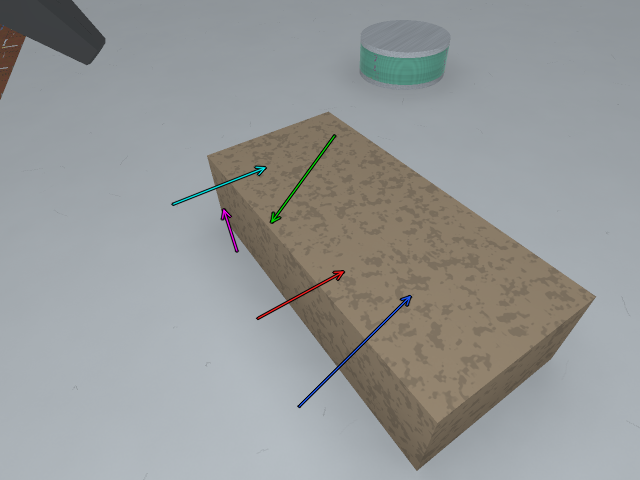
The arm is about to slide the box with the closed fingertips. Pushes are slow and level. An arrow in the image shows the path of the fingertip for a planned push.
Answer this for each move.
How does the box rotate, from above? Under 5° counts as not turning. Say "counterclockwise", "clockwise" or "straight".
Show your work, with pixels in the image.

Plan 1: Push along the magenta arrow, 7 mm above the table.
Center of mass: (361, 247)
Path: (236, 251) to (223, 210)
Looking along the push, its line passes 61 mm left of the center of mass.
The fingertip meets that side 77° from head-on, so it slides along it, and the force ends up near the center of mass.
Answer: straight
